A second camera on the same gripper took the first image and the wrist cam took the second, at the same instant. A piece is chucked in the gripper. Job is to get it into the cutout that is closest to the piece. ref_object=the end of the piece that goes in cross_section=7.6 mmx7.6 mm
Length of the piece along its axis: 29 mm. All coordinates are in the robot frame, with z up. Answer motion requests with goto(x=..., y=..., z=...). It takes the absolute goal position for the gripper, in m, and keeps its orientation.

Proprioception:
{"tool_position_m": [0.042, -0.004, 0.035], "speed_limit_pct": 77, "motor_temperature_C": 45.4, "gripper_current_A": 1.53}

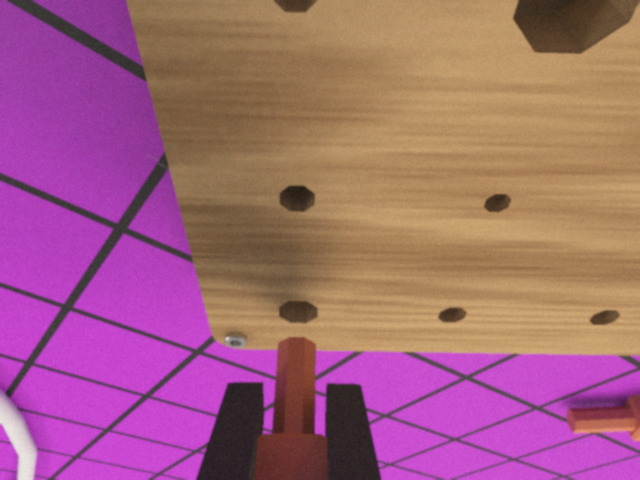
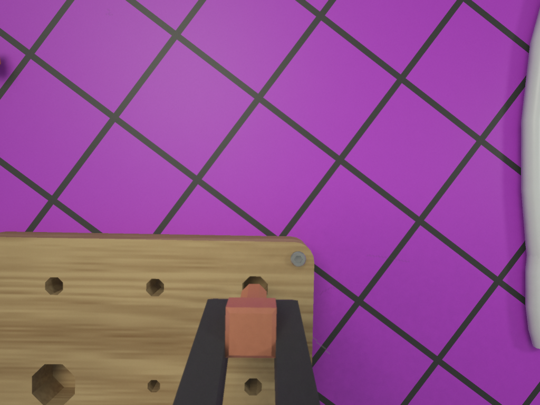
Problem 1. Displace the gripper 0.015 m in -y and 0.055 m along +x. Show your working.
Now at [0.042, -0.004, 0.035]
Move by [0.055, -0.015, 0.000]
x: 0.042 + 0.055 = 0.097
y: -0.004 - 0.015 = -0.019
z: 0.035 + 0.000 = 0.035
=> goto(x=0.097, y=-0.019, z=0.035)

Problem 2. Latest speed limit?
77%
